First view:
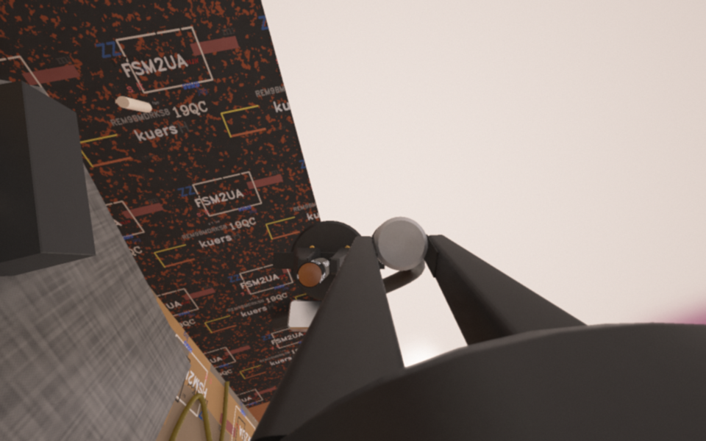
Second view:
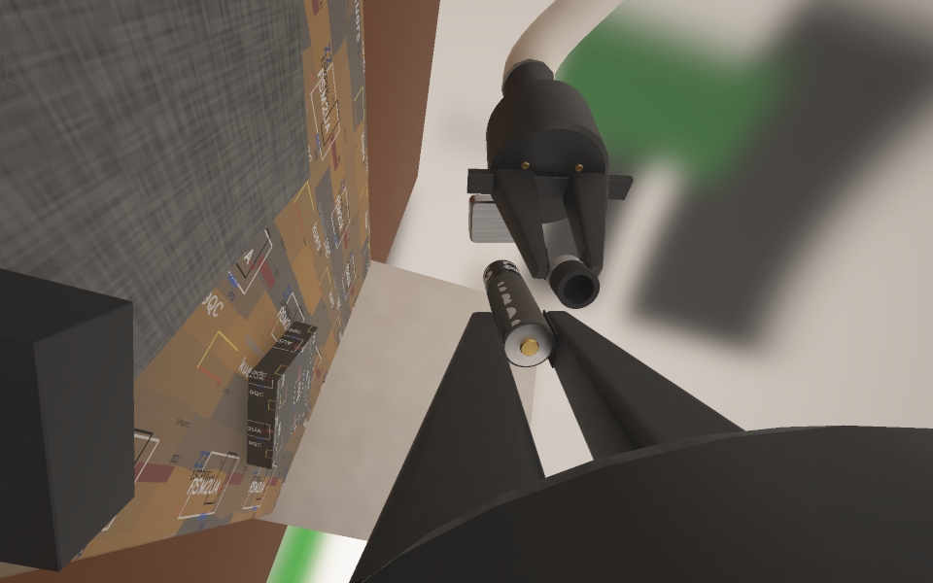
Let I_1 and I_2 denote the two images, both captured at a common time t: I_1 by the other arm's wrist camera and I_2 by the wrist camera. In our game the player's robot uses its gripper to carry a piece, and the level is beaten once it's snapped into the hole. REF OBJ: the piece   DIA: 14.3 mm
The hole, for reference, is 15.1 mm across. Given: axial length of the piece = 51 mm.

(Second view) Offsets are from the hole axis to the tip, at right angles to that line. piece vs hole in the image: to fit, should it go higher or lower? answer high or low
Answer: low
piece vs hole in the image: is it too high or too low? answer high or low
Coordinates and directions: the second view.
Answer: high
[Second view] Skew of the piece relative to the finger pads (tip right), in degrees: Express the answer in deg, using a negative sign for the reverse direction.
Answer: 0
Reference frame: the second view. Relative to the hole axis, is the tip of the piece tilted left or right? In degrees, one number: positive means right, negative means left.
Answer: 0
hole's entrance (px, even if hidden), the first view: (392, 243)
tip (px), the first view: (309, 274)
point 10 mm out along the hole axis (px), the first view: (390, 244)
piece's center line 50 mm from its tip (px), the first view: (321, 267)
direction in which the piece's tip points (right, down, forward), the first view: [0.00, -0.09, -1.00]
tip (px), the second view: (501, 276)
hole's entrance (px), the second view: (578, 289)
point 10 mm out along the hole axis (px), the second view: (586, 298)
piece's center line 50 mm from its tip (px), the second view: (528, 345)
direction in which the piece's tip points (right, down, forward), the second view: [-0.07, -0.40, 0.91]
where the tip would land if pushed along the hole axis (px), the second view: (492, 256)
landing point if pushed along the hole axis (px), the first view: (300, 280)
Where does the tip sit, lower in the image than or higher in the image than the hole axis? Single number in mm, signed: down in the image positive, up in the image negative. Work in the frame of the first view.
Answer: +16.6
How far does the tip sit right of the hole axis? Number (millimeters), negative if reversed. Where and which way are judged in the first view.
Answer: -42.2
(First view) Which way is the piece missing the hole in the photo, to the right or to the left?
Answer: It's missing it to the left.
